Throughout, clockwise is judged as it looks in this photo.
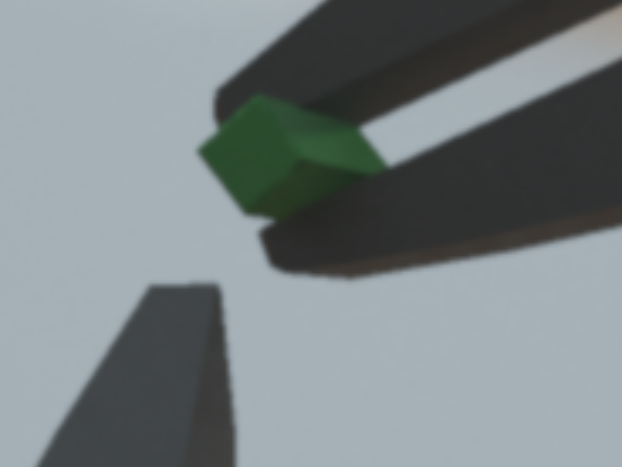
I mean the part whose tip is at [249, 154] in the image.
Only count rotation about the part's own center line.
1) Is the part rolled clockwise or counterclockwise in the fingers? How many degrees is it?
Counterclockwise, 17 degrees
